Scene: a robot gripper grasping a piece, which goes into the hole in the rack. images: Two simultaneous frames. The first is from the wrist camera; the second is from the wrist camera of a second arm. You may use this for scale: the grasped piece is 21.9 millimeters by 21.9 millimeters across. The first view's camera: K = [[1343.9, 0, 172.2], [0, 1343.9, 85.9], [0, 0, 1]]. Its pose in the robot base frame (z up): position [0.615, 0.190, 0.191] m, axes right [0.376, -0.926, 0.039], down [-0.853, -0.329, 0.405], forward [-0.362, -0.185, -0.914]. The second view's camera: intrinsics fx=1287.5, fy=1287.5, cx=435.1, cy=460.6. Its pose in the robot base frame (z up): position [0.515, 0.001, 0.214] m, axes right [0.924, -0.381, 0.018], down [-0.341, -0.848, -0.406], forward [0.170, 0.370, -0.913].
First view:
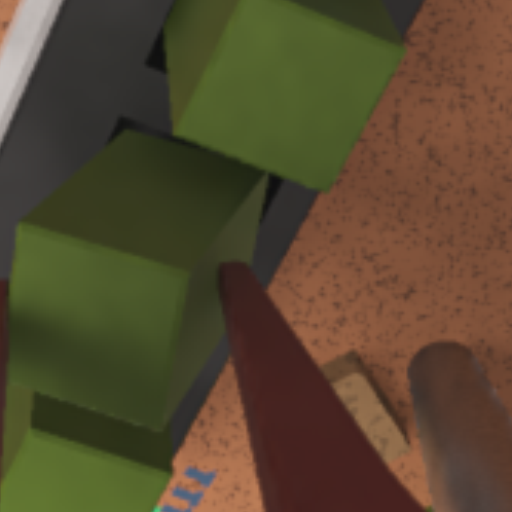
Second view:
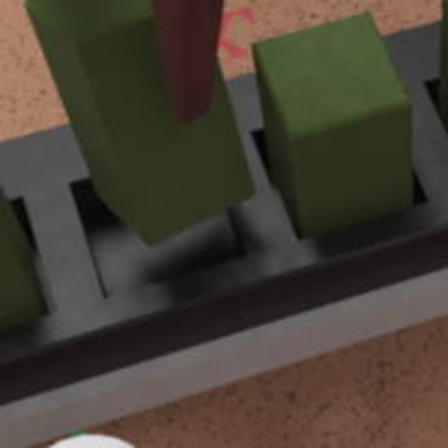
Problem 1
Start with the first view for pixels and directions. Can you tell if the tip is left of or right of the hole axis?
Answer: Right
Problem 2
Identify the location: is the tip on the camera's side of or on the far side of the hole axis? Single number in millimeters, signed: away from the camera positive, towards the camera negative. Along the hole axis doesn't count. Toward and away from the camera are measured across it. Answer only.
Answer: -3.6
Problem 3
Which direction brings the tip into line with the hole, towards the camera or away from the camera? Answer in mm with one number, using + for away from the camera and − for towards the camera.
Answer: +3.6
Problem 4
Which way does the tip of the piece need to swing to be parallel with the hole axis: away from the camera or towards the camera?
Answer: Towards
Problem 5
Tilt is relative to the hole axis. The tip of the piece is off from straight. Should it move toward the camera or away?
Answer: toward
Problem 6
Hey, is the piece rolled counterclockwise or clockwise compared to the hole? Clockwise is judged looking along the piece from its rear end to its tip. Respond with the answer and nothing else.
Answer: Counterclockwise
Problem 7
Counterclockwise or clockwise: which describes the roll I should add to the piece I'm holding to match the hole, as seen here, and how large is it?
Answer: Clockwise, 16°.
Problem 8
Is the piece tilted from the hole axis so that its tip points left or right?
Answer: Right
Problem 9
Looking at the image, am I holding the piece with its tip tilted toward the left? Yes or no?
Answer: No
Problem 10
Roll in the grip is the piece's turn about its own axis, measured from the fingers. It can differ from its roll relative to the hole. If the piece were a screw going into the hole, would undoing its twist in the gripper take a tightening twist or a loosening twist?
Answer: It would take a loosening twist of 13 degrees.
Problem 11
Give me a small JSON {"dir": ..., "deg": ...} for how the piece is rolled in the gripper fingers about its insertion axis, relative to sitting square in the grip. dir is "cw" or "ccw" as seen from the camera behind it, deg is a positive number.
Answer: {"dir": "cw", "deg": 13}
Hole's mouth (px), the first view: (166, 220)
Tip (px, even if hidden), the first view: (186, 215)
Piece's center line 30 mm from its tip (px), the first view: (114, 299)
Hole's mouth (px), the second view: (156, 218)
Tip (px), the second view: (177, 198)
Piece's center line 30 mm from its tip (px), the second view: (126, 46)
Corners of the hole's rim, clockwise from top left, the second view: (68, 182), (206, 143), (247, 256), (104, 299)
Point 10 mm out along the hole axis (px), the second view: (146, 186)
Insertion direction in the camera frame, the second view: [-0.02, 0.41, 0.91]
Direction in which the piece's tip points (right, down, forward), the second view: [0.14, 0.69, 0.71]
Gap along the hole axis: 5.5 mm
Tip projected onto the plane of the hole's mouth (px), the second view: (182, 215)
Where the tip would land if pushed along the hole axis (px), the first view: (184, 197)
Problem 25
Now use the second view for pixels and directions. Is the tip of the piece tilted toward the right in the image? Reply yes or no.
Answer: yes
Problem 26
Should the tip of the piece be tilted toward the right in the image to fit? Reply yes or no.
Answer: no
